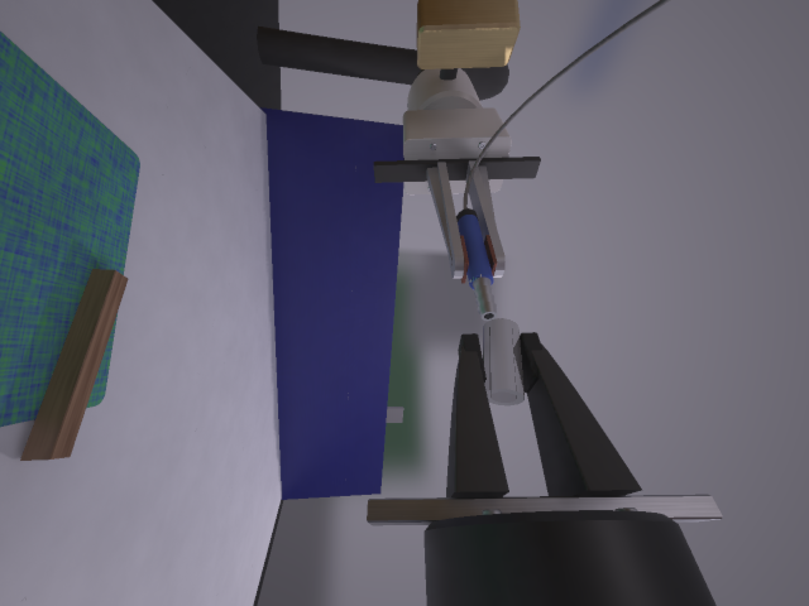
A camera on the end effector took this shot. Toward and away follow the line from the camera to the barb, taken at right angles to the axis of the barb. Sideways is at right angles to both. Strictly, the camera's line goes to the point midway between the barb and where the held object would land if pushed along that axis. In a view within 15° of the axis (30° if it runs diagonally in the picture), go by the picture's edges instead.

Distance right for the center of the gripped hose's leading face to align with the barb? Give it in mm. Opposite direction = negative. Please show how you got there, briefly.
Leading end at x=500, y=328, barb at x=489, y=316
Gap along the axis ≈ 8.4 mm
Pushed straight on, it lands at x=496, y=312
Its miss has a component of 8.4 px right
Scale that way ≈ 2.28 px/mm
Offset = 8.4 / 2.28 = 3.7 mm
Answer: -3.7
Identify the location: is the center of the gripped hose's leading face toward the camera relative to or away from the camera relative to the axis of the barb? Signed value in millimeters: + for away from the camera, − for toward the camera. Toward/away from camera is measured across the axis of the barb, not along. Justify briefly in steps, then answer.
Leading end at x=500, y=328, barb at x=489, y=316
Gap along the axis ≈ 8.4 mm
Pushed straight on, it lands at x=496, y=312
Its miss has a component of 1.8 px toward the camera
Scale that way ≈ 1.27 px/mm
Offset = 1.8 / 1.27 = 1.4 mm
Answer: -1.4
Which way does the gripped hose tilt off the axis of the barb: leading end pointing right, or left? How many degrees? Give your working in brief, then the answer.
Leading end at x=500, y=328
30 mm back along its center line: x=503, y=393
If it were straight, that would be at x=517, y=394
The difference has a component of 13.4 px left
At about 2.78 px/mm, that's 13.4 / 2.78 = 4.8 mm
Its rear end leans asin(4.8 / 30) = 9° that way, so its leading end points right
Answer: right, 9 deg
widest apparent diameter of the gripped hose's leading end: 36 px
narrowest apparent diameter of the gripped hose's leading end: 20 px
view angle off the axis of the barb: 55 deg
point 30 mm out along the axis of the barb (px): x=502, y=376
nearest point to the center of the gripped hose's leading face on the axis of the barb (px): x=492, y=331
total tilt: 10 deg
